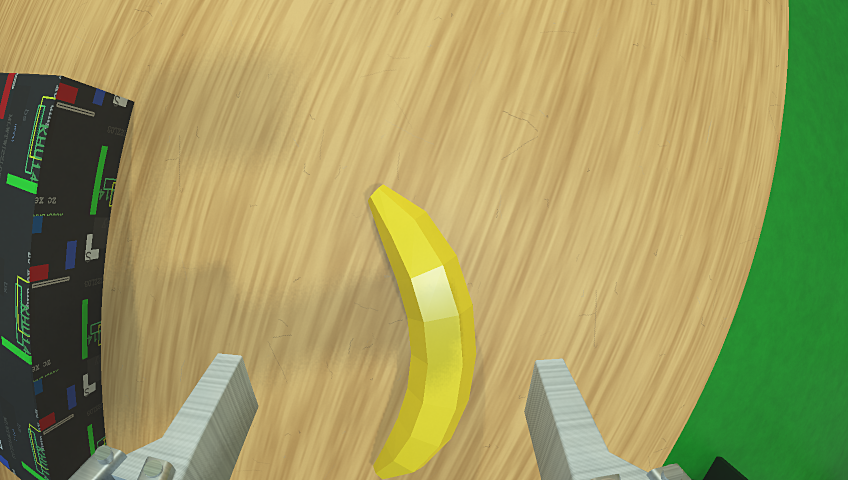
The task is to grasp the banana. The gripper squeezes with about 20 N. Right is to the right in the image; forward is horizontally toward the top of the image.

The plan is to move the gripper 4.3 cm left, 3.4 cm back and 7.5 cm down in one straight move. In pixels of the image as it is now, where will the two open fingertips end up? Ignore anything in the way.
(236, 379) and (393, 389)

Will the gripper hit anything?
Yes.
